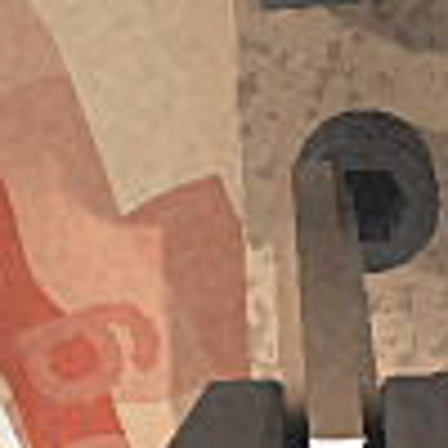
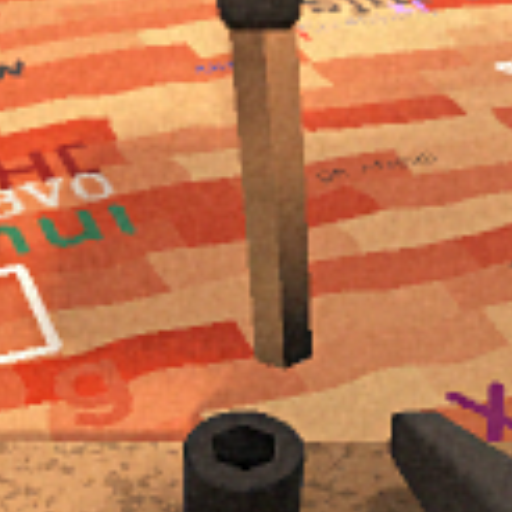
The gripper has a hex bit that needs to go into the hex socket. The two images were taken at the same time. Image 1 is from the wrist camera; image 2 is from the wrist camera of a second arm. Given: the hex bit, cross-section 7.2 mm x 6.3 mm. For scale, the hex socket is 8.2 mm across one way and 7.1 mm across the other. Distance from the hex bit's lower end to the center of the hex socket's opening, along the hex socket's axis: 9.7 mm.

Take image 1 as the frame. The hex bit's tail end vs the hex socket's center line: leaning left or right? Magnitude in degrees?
right, 1°

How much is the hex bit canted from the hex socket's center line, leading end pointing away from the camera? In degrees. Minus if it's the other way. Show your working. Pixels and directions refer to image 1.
Leading end at (312,194)
30 mm back along its center line: (325,336)
If it were straight, that would be at (315,306)
The difference has a component of 31.3 px farther from the camera
At about 12.34 px/mm, that's 31.3 / 12.34 = 2.5 mm
Its tail end leans asin(2.5 / 30) = 5° that way, so its leading end points closer to the camera
So: -5

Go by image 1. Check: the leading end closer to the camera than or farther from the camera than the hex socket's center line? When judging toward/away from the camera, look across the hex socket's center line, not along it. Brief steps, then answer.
Image 1: leading end at (312,194), hex socket at (367,205)
Image 2: leading end at (282,351), hex socket at (244,447)
Let g be the gap along the axis, d the offset away from image 1's camera, and s the offset to the right in image 1
s ≈ -5.0 mm
In image 1 it looks -1.6 mm out along the axis: 0.29 g + 0.96 d + 0.04 s = -1.6
In image 2 it looks 10.8 mm out along the axis: 0.75 g - 0.06 d - 0.66 s = 10.8
Solving: g = 9.7 mm, d = -4.4 mm
So: closer
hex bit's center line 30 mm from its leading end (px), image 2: (268,113)
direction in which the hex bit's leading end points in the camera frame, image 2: [0.13, 0.74, 0.65]
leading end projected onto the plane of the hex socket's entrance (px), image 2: (279,418)
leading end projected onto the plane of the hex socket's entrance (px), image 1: (311,164)
